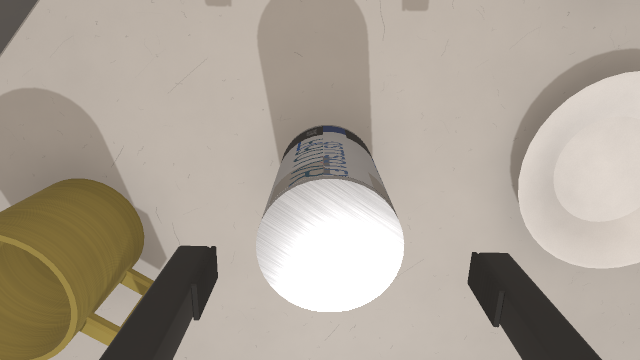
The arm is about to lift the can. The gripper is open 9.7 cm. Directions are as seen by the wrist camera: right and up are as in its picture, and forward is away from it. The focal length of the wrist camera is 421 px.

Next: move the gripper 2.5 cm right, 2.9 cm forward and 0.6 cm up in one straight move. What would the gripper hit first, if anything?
The can

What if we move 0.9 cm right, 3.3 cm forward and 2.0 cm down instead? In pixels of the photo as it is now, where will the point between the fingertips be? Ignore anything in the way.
[359, 292]

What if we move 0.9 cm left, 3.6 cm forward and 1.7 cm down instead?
[319, 285]
